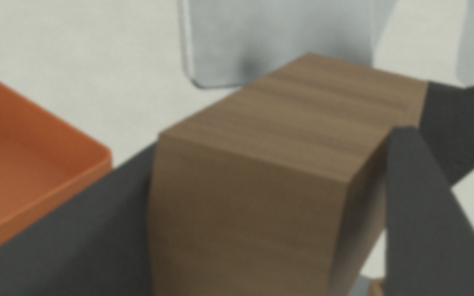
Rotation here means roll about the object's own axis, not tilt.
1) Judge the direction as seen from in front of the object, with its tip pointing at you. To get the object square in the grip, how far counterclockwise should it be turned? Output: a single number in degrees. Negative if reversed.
-14
